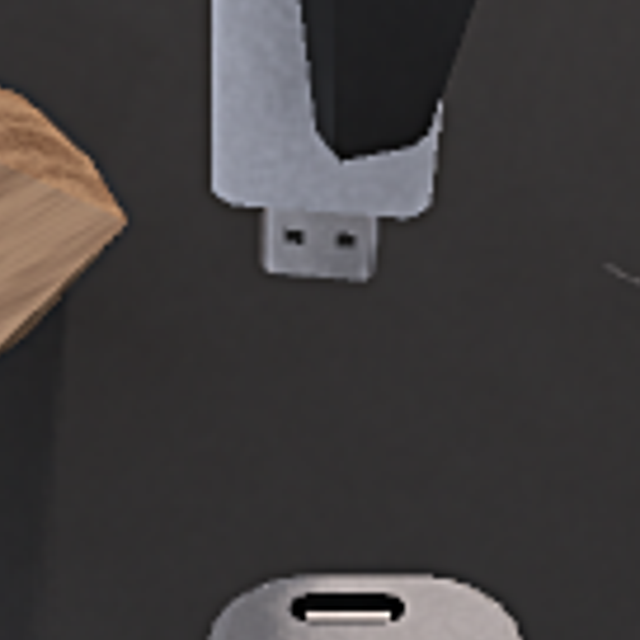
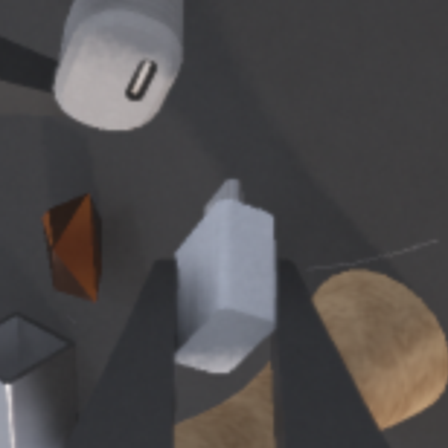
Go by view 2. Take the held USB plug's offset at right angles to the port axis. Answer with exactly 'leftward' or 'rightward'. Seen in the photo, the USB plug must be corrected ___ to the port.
leftward
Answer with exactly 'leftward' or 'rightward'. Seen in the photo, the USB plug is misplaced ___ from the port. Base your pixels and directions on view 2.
rightward
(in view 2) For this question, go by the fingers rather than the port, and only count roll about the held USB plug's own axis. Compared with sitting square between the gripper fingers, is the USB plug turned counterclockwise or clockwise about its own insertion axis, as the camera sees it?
Clockwise
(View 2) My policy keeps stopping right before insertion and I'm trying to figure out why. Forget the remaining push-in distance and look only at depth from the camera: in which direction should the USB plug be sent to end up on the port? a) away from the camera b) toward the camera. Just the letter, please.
b
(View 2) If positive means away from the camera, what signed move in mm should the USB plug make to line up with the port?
-2.4 mm
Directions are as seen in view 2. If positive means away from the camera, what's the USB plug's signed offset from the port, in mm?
+2.4 mm
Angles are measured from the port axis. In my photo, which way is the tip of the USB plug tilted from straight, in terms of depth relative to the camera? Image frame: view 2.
Toward the camera
